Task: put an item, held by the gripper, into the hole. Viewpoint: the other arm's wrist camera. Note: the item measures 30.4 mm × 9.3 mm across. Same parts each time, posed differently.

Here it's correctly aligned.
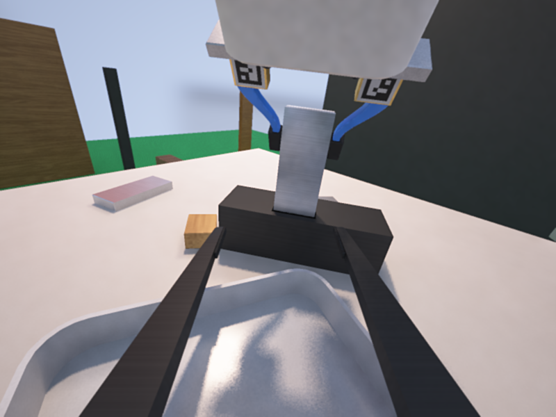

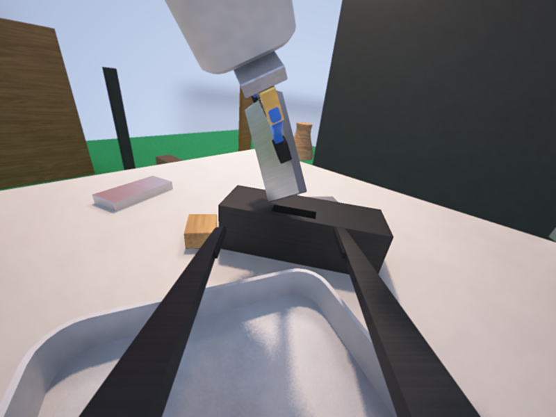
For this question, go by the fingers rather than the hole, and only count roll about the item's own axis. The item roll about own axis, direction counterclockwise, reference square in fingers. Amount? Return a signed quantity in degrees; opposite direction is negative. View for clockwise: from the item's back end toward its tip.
+35
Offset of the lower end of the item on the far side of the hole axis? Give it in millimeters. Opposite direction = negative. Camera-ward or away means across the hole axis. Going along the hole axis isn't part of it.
-1
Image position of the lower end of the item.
(287, 197)

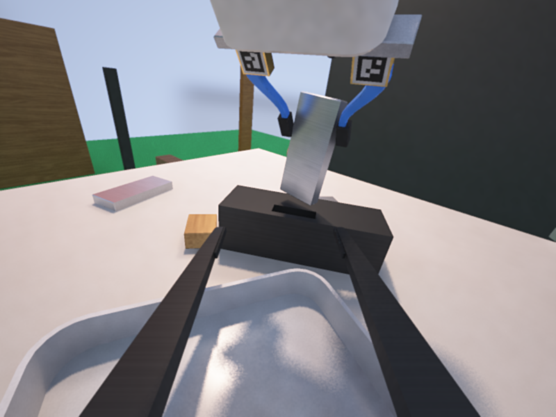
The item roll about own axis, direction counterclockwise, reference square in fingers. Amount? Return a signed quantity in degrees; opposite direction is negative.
-17
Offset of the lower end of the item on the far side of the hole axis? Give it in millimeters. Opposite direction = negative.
+11
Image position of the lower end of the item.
(297, 196)

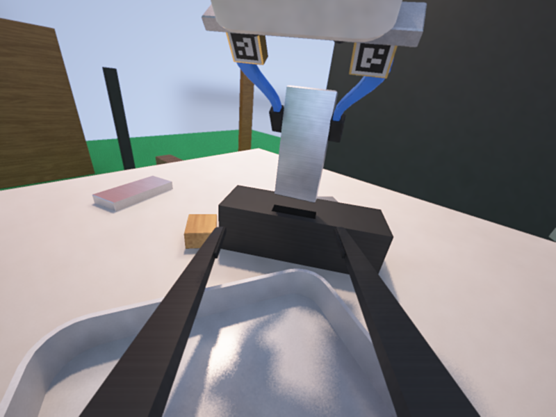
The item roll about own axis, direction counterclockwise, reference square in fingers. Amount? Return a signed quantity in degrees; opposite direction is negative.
0
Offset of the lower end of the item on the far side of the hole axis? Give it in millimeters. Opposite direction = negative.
+2
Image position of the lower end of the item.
(295, 196)
